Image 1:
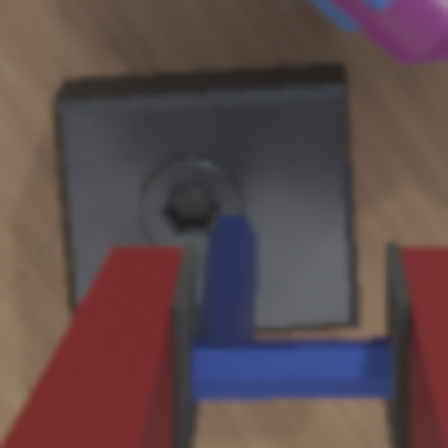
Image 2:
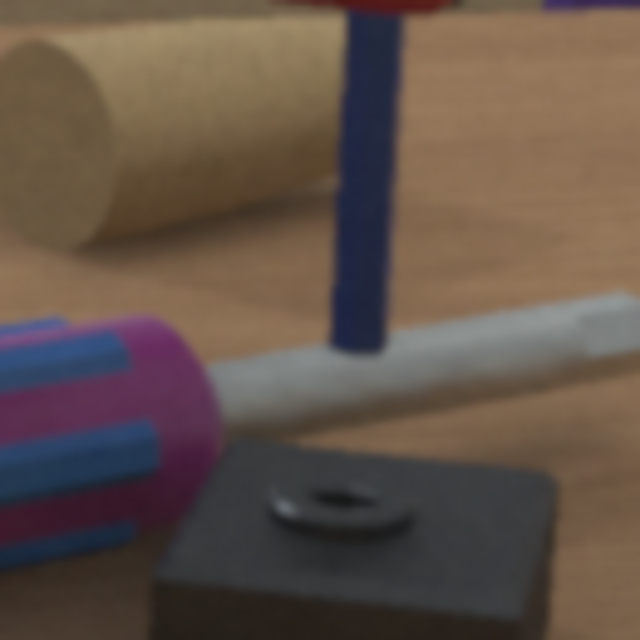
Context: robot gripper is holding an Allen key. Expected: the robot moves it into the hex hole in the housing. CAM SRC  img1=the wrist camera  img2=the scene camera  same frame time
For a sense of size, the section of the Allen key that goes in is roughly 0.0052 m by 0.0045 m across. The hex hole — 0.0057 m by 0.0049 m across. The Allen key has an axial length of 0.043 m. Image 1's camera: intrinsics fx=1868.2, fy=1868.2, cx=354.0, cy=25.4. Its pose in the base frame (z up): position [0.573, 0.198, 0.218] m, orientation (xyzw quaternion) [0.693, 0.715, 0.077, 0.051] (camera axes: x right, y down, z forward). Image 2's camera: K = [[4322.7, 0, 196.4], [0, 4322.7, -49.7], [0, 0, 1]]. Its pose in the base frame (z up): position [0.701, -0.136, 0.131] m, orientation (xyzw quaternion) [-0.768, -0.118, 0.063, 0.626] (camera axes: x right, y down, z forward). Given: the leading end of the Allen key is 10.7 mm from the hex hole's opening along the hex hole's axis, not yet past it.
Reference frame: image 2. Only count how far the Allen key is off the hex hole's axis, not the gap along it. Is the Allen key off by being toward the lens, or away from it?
Away from the lens, 5 mm.
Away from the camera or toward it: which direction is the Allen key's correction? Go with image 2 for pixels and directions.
Toward the camera.
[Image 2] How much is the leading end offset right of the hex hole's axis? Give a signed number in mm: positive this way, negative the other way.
0
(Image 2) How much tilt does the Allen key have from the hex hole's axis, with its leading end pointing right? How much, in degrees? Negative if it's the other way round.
0.5
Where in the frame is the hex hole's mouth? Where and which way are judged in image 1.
(190, 211)
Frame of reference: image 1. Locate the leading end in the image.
(233, 235)
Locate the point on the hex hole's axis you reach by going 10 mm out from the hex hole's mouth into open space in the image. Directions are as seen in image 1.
(185, 237)
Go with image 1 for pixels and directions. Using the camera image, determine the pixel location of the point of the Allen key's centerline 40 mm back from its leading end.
(223, 367)
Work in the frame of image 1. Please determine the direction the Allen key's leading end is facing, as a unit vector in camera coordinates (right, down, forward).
[-0.04, -0.17, 0.98]
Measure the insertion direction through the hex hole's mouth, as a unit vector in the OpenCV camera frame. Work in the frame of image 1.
[-0.03, -0.18, 0.98]
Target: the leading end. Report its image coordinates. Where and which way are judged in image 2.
(358, 349)
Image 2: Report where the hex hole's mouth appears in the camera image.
(343, 495)
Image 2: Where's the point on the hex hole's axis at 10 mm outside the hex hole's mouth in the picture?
(351, 377)
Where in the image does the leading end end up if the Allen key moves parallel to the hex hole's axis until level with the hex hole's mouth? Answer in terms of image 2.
(350, 475)
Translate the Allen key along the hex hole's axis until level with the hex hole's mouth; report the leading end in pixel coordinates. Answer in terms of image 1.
(236, 207)
